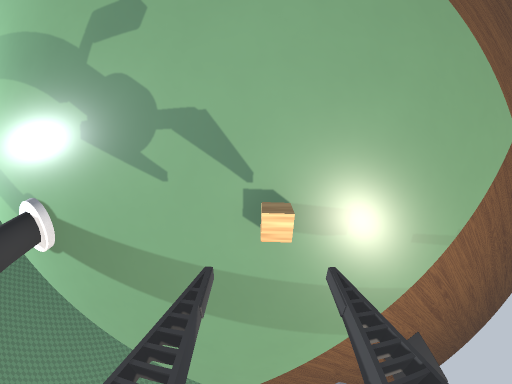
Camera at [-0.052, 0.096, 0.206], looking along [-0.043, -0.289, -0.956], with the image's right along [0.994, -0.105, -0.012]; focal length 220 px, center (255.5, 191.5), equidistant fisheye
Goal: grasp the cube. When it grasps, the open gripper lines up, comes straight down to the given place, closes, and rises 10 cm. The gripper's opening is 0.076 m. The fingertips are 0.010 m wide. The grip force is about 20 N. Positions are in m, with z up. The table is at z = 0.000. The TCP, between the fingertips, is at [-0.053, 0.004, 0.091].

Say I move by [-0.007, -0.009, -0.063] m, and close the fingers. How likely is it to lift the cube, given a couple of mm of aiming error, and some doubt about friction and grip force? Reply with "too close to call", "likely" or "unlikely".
too close to call

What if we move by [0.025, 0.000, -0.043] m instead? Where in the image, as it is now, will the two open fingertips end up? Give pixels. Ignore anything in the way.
[252, 238] and [340, 237]

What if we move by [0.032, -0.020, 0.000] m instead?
[264, 292] and [364, 286]
